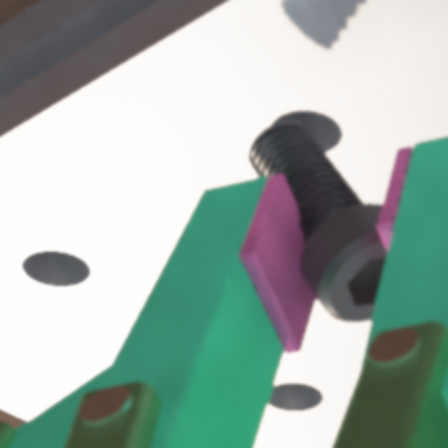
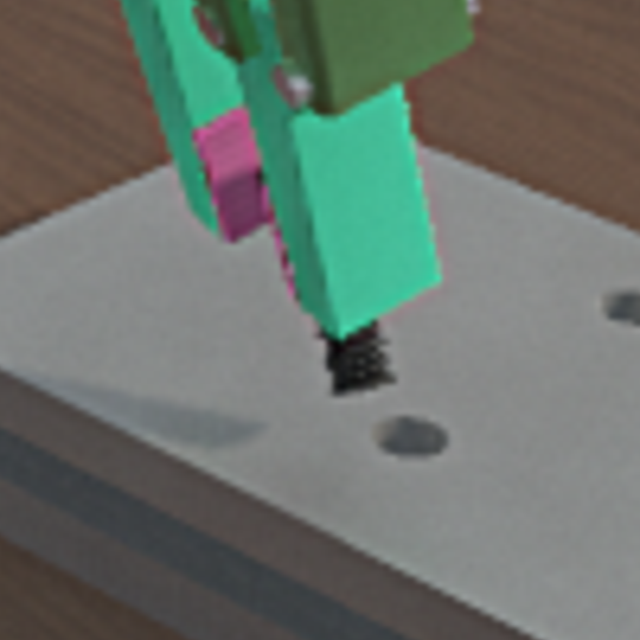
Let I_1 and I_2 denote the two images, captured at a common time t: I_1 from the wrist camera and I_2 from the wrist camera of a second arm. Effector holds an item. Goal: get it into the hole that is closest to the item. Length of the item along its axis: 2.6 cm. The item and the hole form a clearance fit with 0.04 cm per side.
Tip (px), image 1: [279, 147]
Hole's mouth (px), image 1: [305, 133]
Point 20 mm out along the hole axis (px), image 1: [296, 268]
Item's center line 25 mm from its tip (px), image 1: [373, 275]
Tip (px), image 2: [363, 389]
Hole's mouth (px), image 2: [409, 437]
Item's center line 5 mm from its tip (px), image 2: [353, 343]
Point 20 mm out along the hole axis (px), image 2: [428, 275]
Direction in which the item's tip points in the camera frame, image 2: [0.22, 0.97, 0.03]
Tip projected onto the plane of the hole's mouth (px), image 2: [356, 449]
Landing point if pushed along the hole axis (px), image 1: [283, 98]
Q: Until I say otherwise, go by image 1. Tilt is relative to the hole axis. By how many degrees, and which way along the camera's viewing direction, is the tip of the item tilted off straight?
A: 16° away from the camera
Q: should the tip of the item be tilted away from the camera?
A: no
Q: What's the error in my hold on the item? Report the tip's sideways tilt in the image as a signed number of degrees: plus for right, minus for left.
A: -26°
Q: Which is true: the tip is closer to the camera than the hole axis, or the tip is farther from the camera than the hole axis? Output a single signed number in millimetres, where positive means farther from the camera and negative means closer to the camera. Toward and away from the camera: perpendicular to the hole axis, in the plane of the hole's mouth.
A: -6.2
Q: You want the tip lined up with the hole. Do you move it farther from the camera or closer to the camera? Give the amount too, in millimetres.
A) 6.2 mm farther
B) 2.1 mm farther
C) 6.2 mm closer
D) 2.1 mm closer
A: A
